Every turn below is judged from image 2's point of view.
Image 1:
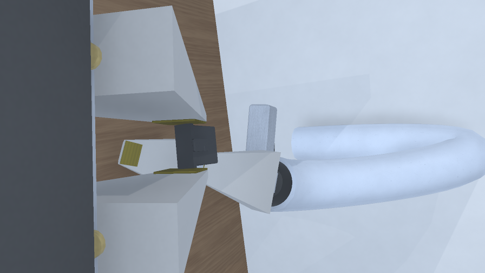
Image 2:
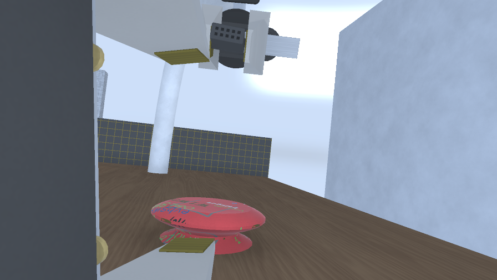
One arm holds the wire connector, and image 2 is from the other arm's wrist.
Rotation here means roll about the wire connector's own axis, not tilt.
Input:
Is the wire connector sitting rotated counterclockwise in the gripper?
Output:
No

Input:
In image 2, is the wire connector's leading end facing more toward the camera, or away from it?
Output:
Toward

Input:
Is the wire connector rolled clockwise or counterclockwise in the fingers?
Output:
Clockwise
